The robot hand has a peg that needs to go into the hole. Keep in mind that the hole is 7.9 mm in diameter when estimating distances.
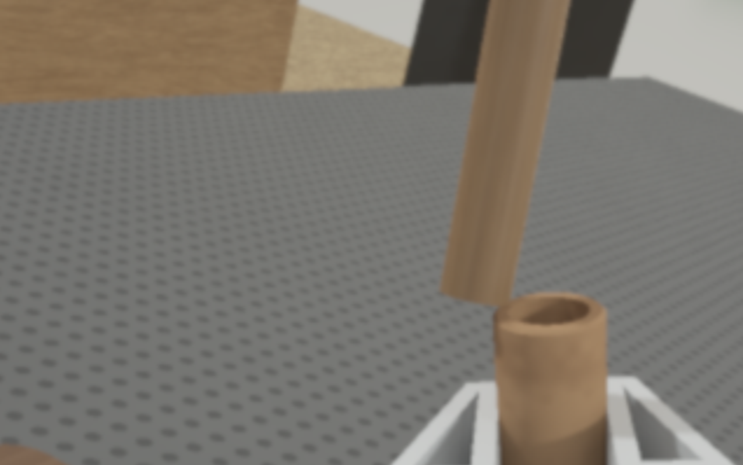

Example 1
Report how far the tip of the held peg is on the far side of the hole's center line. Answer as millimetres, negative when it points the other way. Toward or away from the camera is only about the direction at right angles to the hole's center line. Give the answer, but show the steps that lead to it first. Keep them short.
Tip at (474, 296), hole at (549, 310)
Gap along the axis ≈ 1.1 mm
Pushed straight in, it lands at (475, 307)
Its miss has a component of 7.0 px away from the camera
Scale that way ≈ 3.57 px/mm
Offset = 7.0 / 3.57 = 2.0 mm
Answer: 2.0

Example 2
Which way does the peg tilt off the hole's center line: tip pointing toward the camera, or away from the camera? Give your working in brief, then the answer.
If it were straight, the peg would be seen about 71° from end-on
It's seen about 79° from end-on
Its back end leans 79 - 71 = 8° away from the camera, so its tip points toward the camera
Answer: Toward

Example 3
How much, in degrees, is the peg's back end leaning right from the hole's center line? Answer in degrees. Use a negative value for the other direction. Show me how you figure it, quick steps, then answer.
Tip at (474, 296)
20 mm back along its center line: (514, 83)
If it were straight, that would be at (462, 83)
The difference has a component of 51.9 px right
At about 11.04 px/mm, that's 51.9 / 11.04 = 4.7 mm
Its back end leans asin(4.7 / 20) = 14° that way, so its tip points left
Answer: 14

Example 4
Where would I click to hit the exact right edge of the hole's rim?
(590, 308)

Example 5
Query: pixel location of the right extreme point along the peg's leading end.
(509, 302)

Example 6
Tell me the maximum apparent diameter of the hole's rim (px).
82

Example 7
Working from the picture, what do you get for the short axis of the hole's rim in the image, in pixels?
29

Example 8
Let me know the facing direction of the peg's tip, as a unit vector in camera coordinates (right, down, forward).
[-0.18, 0.93, 0.32]

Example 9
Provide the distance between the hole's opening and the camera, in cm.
11.0 cm

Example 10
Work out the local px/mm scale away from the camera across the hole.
3.6

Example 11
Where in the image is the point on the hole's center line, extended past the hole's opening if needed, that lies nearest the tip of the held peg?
(548, 299)

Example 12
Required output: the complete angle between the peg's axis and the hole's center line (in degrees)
16
